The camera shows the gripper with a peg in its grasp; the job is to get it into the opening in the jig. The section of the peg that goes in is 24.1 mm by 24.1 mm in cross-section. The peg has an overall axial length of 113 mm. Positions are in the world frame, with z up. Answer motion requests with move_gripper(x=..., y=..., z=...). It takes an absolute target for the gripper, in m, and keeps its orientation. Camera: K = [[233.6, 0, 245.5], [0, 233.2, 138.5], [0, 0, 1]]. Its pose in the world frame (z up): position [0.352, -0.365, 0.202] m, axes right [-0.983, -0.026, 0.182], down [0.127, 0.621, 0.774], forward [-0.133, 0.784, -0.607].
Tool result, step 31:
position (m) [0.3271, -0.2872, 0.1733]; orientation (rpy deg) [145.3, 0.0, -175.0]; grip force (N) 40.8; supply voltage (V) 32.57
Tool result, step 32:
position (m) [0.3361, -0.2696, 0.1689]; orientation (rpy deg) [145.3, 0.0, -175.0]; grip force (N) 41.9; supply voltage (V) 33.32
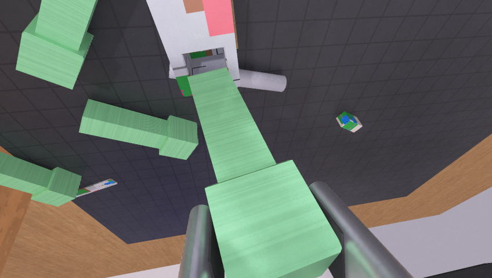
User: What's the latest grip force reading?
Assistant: 41.9 N
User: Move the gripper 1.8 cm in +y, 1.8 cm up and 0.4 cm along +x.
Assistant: move_gripper(x=0.3401, y=-0.2516, z=0.1869)
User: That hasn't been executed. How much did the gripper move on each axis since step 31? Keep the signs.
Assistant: [0.0090, 0.0176, -0.0044]
